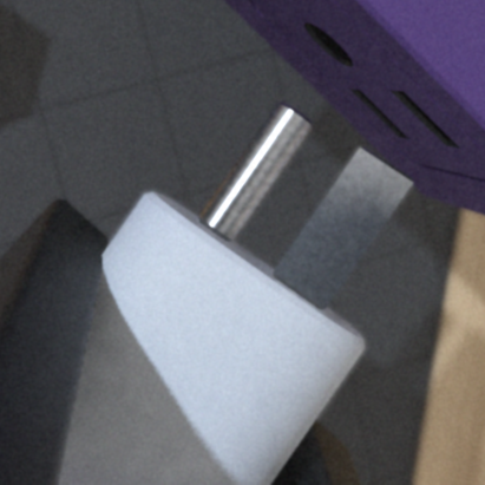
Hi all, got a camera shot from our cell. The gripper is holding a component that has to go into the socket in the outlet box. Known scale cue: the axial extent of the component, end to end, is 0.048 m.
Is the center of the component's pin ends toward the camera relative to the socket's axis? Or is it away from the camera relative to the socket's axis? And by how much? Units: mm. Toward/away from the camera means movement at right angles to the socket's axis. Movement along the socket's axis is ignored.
3 mm away

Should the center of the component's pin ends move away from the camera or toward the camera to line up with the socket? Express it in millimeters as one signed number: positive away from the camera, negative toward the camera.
-3

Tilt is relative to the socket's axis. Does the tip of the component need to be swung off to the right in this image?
Yes.

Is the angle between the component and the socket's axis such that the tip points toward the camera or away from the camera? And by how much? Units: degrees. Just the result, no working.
2° toward

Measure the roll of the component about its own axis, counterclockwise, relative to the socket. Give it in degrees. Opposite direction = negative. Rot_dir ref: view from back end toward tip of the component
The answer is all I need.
+19

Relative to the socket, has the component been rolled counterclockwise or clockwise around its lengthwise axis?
counterclockwise

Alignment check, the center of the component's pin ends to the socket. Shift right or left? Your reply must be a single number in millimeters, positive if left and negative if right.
+2

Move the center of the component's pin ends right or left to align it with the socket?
left

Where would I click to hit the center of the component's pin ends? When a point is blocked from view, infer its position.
(341, 141)

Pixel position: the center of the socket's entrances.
(367, 83)

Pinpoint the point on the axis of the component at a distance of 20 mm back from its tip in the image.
(237, 292)

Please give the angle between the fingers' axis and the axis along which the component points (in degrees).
80

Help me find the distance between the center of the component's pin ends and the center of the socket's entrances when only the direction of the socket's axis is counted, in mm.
6

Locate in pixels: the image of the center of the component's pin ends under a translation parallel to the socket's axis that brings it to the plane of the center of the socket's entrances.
(378, 101)
